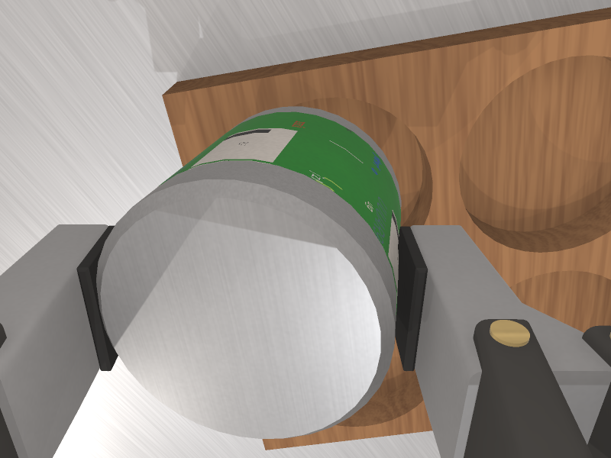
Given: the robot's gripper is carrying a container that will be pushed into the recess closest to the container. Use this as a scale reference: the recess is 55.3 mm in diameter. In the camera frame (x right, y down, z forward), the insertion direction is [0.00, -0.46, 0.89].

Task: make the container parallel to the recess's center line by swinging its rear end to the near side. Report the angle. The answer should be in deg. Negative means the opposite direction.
-2
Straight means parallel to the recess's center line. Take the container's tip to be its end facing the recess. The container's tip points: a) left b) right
b
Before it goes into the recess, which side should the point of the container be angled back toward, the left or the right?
It should be angled back toward the left.
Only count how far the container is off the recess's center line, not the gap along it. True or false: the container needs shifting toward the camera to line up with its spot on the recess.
False
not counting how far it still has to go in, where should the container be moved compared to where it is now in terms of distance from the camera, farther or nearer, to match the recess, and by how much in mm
farther, 4.6 mm
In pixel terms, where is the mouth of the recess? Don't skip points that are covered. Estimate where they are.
(332, 198)
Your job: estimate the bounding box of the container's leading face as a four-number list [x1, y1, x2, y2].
[214, 113, 392, 282]
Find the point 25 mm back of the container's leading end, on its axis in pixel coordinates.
(277, 250)
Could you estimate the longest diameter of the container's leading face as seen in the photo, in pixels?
182
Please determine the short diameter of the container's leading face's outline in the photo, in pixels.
164
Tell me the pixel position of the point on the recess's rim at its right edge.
(432, 191)
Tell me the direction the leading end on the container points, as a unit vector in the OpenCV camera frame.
[0.19, -0.42, 0.89]
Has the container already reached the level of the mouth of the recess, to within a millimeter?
no
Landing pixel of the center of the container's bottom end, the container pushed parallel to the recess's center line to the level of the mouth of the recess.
(301, 184)
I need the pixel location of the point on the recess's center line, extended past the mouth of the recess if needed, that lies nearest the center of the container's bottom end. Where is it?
(335, 218)
